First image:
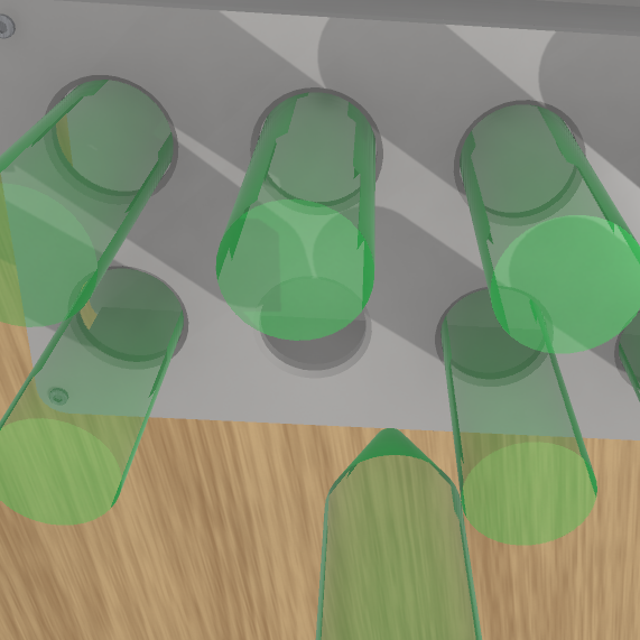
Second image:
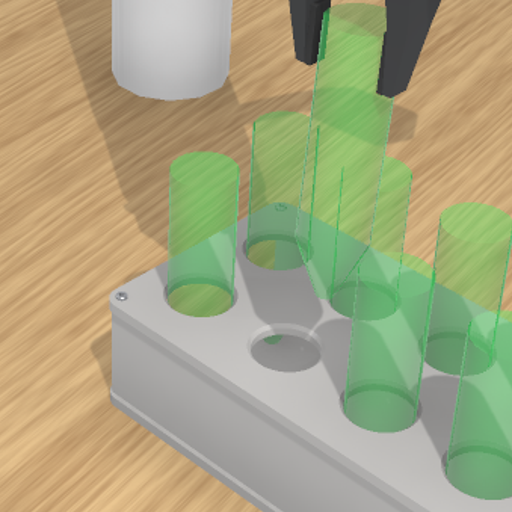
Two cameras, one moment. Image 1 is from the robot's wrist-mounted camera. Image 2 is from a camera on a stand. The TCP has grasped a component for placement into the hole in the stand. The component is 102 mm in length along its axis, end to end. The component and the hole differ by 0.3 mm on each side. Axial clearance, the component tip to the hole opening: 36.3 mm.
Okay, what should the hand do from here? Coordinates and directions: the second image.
Tilt the component's tail end 3° left and 2° toward the camera, pivoting on its leading end. Shift the component 12 mm left and 15 mm away from the camera. Then guide it straight in.

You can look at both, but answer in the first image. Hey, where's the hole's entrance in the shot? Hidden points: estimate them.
[312, 328]

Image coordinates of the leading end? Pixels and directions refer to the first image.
[390, 440]

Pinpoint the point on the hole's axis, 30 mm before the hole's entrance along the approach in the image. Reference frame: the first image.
[303, 401]

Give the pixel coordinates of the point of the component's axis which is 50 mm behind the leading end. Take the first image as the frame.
[397, 624]

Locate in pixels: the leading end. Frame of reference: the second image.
[324, 294]

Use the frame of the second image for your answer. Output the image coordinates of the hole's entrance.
[286, 347]

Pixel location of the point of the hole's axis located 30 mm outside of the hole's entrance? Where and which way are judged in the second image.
[291, 280]

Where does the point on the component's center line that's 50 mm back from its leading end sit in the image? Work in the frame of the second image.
[343, 167]

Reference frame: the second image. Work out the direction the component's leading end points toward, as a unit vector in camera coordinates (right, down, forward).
[-0.06, 0.85, 0.53]

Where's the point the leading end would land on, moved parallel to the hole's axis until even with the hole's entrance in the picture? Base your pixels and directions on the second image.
[317, 376]

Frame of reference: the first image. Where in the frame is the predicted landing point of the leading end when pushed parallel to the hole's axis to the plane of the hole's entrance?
[388, 347]

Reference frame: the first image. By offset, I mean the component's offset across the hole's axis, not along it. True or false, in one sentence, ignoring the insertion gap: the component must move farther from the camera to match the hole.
False, it must not move farther from the camera.
